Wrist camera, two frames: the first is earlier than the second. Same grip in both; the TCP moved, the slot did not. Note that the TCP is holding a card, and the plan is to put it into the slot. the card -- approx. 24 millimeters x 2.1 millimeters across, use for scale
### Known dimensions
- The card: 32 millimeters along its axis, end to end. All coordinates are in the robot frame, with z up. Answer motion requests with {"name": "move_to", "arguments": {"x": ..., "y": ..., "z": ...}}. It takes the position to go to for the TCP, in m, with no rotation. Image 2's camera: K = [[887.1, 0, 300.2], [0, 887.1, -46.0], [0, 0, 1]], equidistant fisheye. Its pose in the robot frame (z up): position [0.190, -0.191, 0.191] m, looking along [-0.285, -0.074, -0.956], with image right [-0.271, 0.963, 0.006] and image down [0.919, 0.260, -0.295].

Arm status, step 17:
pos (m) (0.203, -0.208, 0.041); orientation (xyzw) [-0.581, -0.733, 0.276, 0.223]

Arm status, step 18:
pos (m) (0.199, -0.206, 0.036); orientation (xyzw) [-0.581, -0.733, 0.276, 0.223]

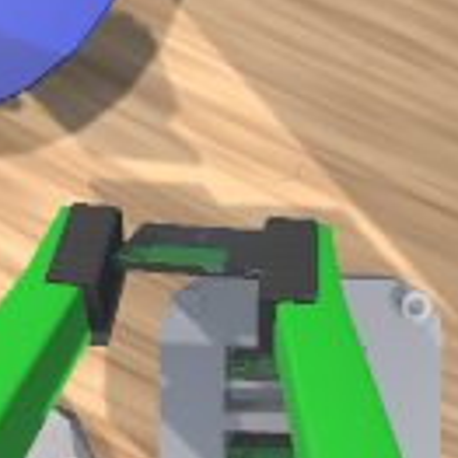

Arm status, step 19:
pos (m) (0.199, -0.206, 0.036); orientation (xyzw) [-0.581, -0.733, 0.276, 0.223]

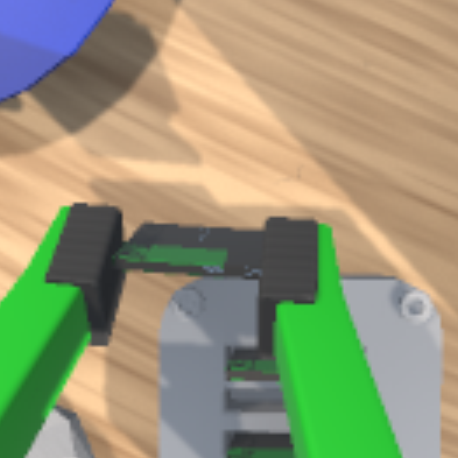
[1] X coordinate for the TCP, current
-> 0.199 m
